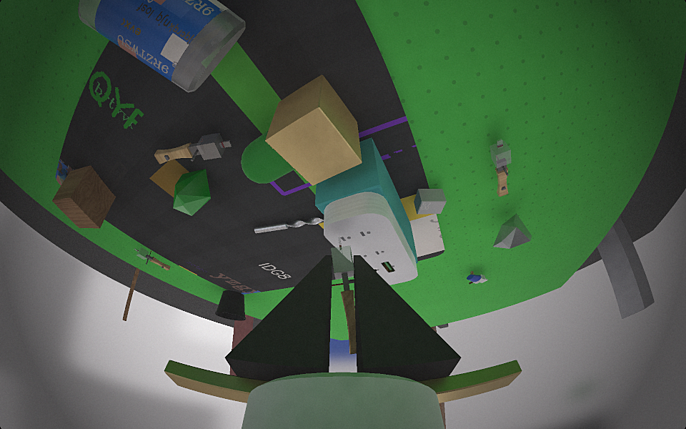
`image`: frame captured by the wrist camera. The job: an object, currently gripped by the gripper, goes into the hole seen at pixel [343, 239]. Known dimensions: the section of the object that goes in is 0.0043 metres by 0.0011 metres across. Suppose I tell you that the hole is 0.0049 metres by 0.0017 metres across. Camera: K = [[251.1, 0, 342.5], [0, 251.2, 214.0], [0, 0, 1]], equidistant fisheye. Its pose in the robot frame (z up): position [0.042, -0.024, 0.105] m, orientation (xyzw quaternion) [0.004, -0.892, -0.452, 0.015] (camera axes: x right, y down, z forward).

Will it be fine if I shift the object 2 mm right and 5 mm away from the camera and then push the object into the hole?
No. Swing the object's rear end 6 deg left and 6 deg towards the camera, pivoting on its tip. Twist it 23 deg counterclockwise, as seen from its rear end. Then make that move, and push it straight in.
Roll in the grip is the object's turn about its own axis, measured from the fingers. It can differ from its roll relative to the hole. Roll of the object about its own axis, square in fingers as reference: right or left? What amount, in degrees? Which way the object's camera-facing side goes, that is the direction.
Hard to tell from this view: probably between 12 deg left and 47 deg right. A closer look or another angle would help.
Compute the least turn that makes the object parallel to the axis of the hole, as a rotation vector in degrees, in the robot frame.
[6, 7, 0]
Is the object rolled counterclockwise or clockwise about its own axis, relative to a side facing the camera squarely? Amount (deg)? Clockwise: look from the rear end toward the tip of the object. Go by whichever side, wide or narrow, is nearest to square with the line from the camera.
Hard to tell from this view: probably between 38 deg clockwise and 22 deg counterclockwise. I'd look again from closer, or from another side.
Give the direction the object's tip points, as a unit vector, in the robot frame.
[0.12, -0.10, -0.99]
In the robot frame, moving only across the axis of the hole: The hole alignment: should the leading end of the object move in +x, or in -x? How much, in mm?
-x, 2 mm
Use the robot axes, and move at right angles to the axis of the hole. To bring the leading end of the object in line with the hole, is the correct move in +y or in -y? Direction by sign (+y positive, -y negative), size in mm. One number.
5
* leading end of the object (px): [339, 238]
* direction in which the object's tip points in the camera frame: [-0.14, -0.86, 0.50]
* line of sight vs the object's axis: 65 deg
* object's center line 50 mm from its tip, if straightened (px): [341, 329]
